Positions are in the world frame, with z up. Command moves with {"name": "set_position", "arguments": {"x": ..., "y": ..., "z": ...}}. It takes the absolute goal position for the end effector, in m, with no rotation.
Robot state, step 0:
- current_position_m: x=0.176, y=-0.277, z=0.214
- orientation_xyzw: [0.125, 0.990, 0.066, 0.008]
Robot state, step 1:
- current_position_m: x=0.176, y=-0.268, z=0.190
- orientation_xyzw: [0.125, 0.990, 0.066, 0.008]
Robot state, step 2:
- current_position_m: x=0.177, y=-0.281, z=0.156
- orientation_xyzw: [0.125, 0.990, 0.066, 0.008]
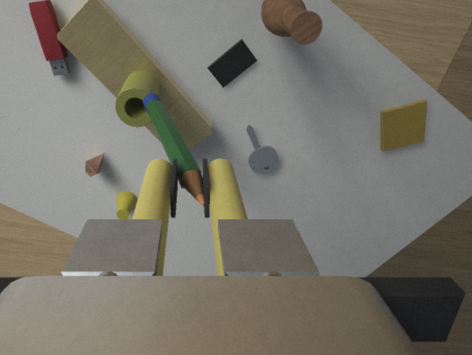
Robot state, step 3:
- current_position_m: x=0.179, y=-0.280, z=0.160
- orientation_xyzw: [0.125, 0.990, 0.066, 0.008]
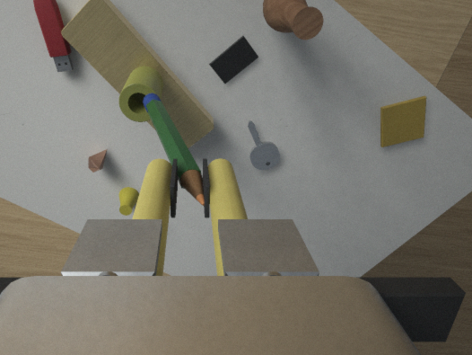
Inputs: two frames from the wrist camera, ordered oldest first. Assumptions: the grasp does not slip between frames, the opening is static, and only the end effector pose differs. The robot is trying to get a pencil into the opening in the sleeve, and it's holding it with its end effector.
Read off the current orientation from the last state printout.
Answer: [0.125, 0.990, 0.066, 0.008]
